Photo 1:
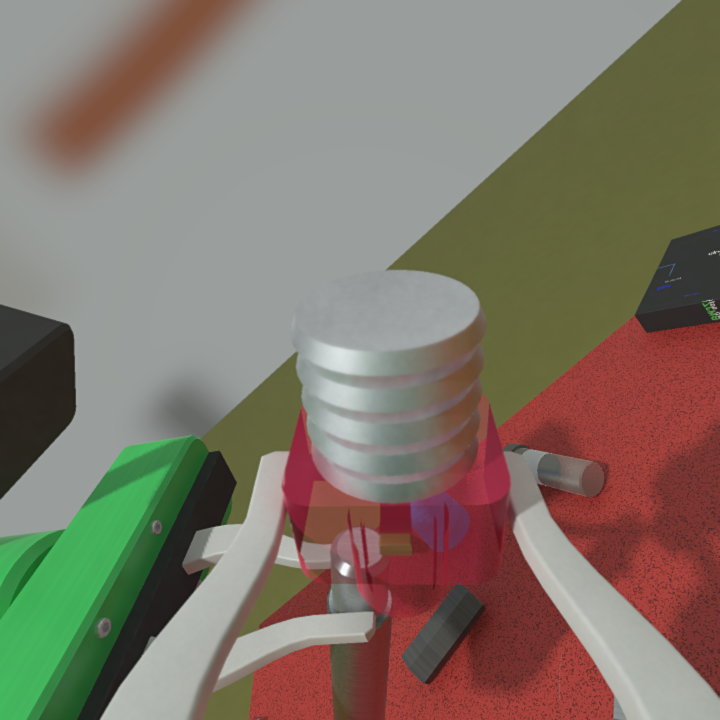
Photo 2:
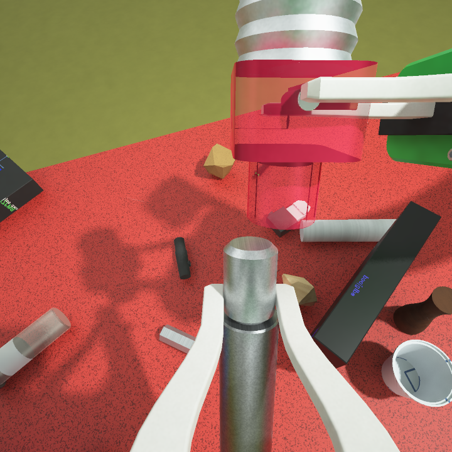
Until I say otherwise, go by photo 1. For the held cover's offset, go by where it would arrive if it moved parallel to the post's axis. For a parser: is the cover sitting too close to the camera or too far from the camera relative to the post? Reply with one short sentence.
It is too close to the camera.

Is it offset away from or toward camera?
Toward

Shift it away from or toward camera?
Away

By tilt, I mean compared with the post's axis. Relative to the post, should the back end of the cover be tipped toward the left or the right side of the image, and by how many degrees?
Toward the right side, 4.9 degrees

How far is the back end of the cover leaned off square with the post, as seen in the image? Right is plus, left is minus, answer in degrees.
-4.9°

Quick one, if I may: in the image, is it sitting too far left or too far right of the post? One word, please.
right
